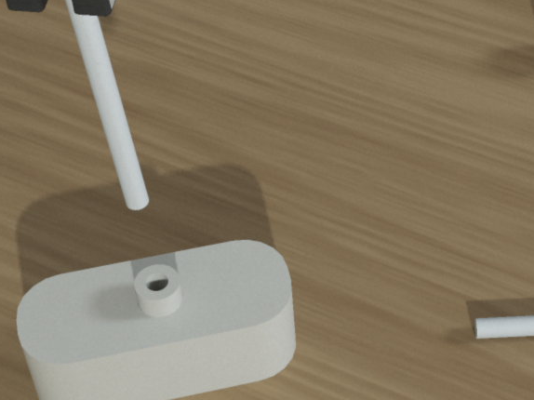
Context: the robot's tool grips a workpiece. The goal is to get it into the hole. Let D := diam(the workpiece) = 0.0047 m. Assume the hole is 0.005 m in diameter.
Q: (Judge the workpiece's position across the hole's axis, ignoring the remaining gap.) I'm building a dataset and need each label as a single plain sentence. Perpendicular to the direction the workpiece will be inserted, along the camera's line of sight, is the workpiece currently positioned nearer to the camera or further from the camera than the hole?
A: It is positioned further from the camera.
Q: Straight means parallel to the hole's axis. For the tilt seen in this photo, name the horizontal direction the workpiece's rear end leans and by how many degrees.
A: Left, 3°
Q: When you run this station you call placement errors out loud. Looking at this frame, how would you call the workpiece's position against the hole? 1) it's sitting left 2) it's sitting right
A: 1
